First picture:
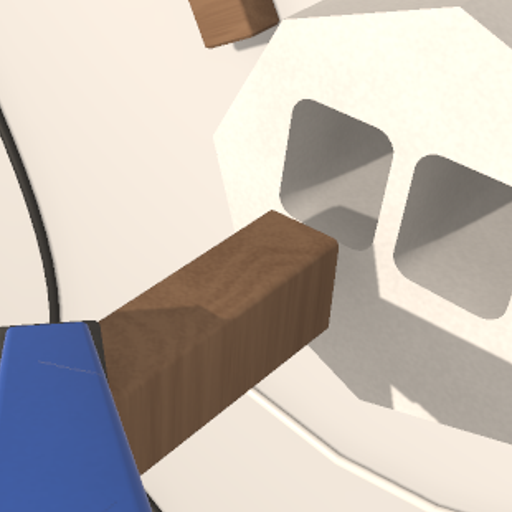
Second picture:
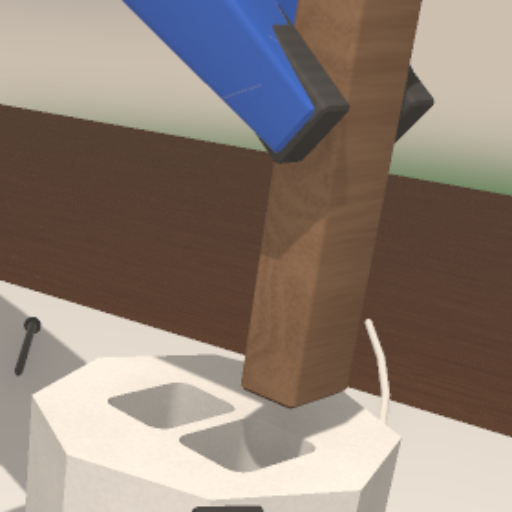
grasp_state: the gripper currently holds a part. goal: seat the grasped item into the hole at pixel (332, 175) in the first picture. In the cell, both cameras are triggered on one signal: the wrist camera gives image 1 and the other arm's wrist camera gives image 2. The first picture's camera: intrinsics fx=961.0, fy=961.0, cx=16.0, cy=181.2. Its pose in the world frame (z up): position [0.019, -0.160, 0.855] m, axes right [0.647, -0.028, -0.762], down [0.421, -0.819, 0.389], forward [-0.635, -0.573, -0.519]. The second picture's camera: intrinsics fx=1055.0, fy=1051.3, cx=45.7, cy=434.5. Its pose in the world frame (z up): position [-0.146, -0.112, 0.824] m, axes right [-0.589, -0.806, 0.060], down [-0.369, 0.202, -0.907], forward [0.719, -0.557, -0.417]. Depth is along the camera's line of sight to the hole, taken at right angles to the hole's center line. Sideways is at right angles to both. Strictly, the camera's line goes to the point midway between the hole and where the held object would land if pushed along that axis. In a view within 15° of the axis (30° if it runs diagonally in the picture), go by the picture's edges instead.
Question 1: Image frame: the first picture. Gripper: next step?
Roll the part 3.9 deg clockwise, as seen from its rear end. Shift the part 8.0 mm up in the image and 8.8 mm toward the camera. Then slide it straight in.
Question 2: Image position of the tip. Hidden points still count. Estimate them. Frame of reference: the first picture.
(301, 267)
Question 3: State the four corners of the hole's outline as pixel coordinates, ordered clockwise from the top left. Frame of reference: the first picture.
(295, 92), (398, 136), (369, 258), (276, 208)
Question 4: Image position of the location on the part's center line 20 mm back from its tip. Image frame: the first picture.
(209, 333)
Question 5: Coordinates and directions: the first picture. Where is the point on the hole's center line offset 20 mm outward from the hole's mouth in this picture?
(240, 235)
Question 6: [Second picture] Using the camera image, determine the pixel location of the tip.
(293, 390)
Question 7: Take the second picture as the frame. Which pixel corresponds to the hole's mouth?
(247, 443)
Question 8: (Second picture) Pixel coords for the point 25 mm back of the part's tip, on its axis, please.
(317, 249)
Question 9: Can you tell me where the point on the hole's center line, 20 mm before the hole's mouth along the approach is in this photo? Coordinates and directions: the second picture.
(264, 331)
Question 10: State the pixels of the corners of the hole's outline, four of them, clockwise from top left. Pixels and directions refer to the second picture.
(171, 438), (254, 415), (323, 448), (238, 475)
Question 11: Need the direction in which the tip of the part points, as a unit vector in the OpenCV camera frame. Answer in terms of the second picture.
[-0.06, 0.91, 0.42]
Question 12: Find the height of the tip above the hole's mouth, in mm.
6.7
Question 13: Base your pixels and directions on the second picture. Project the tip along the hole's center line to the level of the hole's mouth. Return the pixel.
(287, 426)
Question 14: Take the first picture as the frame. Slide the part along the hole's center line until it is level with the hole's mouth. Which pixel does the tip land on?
(329, 247)
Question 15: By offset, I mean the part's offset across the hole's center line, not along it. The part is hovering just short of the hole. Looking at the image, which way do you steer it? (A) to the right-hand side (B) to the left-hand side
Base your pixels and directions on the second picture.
B
